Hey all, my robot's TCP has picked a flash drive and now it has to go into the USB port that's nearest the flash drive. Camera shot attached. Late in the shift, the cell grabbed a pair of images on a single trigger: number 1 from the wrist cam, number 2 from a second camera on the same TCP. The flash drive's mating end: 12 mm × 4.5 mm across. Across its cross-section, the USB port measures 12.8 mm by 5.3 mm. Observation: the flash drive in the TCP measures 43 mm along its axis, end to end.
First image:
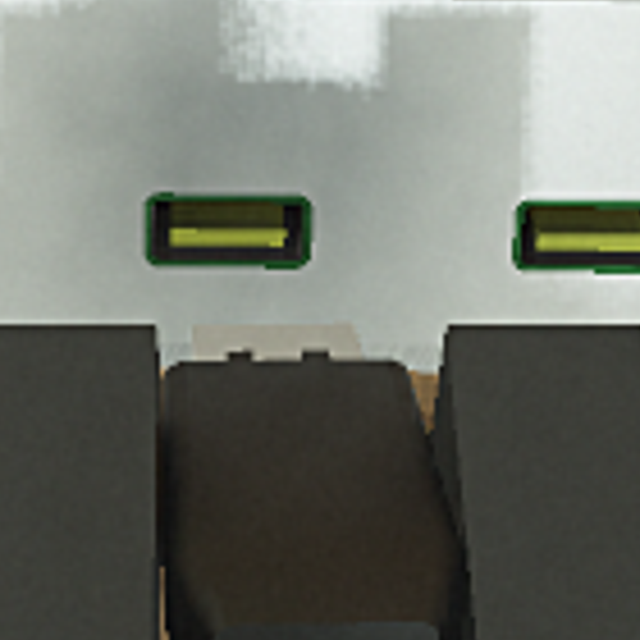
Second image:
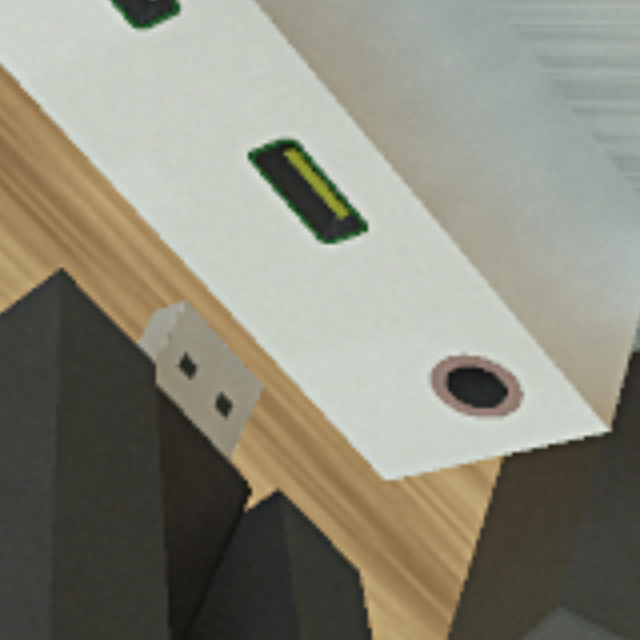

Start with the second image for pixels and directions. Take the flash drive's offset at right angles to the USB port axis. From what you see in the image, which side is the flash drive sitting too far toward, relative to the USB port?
The left
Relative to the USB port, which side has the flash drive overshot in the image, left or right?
Left
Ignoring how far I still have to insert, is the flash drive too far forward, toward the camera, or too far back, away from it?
It's too far forward.
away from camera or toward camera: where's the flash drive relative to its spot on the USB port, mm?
toward camera, 1.5 mm
